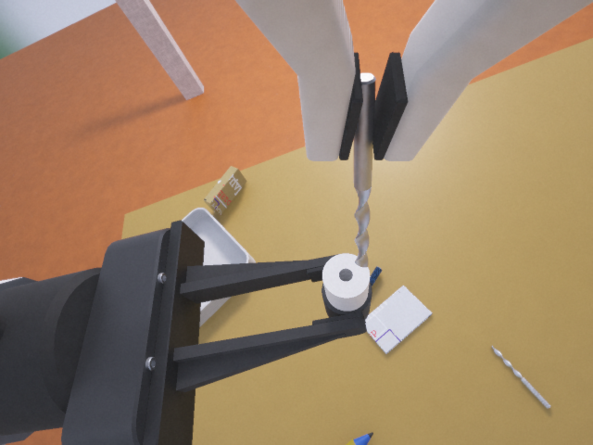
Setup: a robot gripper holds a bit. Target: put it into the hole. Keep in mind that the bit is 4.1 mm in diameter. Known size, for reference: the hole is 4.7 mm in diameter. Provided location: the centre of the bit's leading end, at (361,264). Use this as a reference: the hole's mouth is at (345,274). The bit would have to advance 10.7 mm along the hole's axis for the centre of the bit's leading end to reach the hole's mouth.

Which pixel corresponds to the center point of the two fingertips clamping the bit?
(359,139)
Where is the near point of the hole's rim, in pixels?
(345,281)
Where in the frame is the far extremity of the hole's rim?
(345,268)
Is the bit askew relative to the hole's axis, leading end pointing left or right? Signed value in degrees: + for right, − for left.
+1
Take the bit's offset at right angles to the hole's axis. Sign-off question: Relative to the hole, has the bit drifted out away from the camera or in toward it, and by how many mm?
In toward the camera, 1 mm
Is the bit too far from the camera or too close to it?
Too close to the camera, by 1 mm.
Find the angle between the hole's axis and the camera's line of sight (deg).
21°
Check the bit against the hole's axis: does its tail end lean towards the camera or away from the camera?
away
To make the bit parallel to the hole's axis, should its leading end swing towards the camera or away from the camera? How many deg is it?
away, 12°
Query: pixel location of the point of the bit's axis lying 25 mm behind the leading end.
(362,207)
